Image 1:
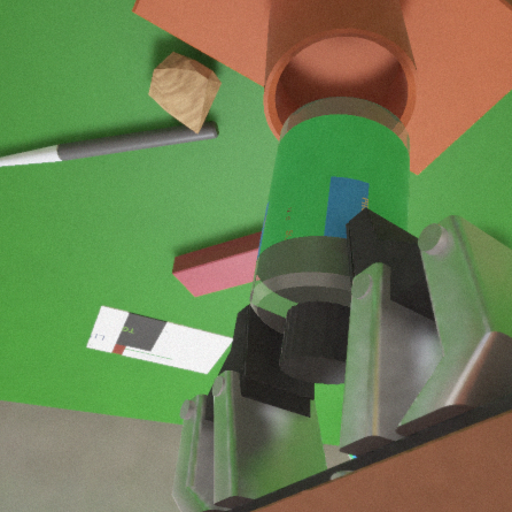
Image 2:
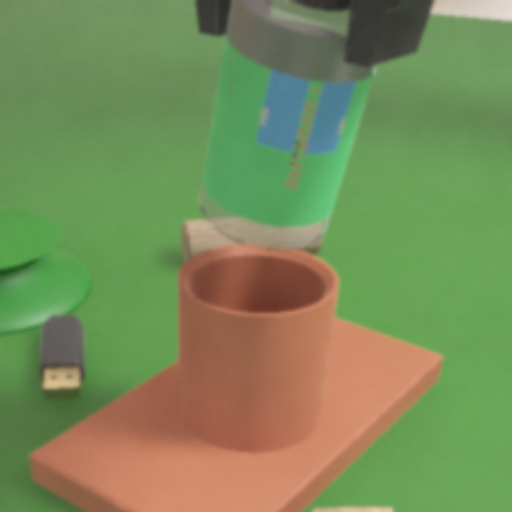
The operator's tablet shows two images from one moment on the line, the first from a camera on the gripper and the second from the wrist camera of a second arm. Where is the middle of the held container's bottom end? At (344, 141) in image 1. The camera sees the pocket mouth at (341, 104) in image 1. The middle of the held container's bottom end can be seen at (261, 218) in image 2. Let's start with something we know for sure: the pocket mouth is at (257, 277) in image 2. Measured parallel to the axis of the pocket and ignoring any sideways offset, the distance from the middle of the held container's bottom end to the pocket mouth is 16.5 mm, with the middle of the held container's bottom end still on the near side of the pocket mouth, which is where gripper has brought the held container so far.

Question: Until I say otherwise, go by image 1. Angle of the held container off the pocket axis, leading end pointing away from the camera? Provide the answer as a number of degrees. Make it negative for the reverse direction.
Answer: -8

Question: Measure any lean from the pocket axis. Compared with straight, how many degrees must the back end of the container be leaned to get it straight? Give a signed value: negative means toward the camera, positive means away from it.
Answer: -8°

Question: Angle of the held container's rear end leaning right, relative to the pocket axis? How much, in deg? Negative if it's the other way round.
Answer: -8

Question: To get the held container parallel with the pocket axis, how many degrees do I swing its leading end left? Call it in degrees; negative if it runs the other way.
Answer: 8
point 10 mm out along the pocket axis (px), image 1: (343, 126)
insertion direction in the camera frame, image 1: [0.00, -0.78, 0.62]
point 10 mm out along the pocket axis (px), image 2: (260, 242)
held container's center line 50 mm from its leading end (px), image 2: (312, 5)
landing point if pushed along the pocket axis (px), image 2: (258, 277)
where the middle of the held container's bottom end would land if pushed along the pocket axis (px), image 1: (341, 104)
